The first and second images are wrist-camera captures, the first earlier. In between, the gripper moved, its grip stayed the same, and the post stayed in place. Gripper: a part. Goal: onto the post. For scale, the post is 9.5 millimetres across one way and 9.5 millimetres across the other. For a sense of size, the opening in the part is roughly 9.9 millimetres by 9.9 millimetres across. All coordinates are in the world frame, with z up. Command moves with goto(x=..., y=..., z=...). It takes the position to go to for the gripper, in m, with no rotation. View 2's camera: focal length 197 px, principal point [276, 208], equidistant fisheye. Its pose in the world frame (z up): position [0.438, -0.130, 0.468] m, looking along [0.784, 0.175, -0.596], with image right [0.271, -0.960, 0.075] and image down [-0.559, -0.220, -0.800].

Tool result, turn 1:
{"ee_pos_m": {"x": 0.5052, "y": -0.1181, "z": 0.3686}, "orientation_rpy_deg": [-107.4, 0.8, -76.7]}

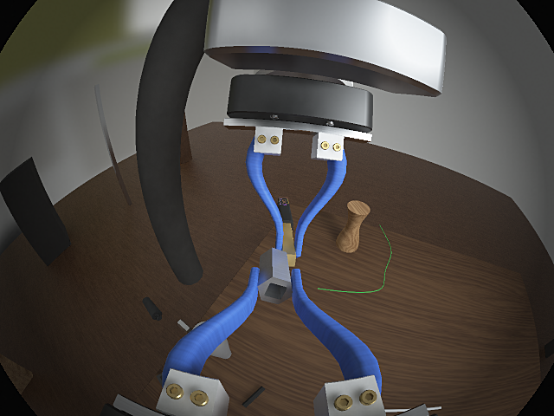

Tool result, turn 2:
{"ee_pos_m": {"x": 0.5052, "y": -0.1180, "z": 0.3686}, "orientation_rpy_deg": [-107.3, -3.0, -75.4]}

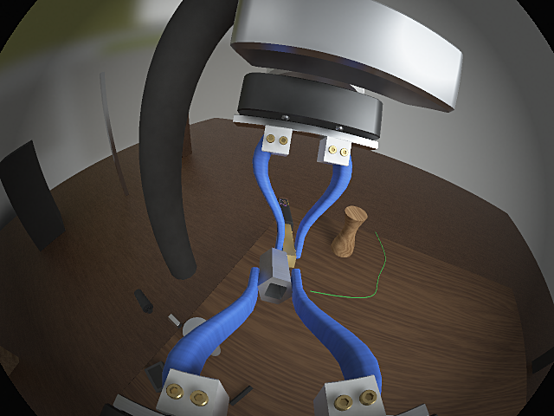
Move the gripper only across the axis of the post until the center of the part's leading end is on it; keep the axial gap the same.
goto(x=0.5074, y=-0.1275, z=0.3683)

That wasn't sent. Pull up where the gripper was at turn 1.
{"x": 0.5052, "y": -0.1181, "z": 0.3686}

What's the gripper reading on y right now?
-0.1180 m

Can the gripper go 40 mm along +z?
goto(x=0.5052, y=-0.1180, z=0.4086)
